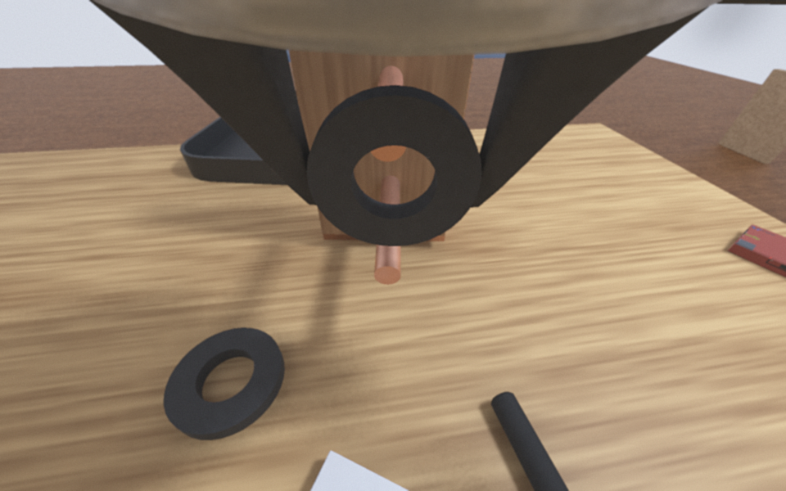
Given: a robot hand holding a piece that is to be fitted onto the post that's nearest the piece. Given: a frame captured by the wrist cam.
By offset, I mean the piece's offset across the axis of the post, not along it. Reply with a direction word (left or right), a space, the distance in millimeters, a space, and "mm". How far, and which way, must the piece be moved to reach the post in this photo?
left 1.8 mm
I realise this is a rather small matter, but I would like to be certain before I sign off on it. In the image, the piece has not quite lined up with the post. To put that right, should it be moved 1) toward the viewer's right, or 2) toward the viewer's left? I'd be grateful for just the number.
2
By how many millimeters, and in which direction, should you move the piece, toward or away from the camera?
6.1 mm toward the camera
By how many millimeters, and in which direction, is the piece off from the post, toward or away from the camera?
6.1 mm away from the camera
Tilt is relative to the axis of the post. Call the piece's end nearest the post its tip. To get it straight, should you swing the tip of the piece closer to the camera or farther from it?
farther
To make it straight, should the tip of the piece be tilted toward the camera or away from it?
The tip should be tilted 3.5° away from the camera.
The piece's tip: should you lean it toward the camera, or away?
away
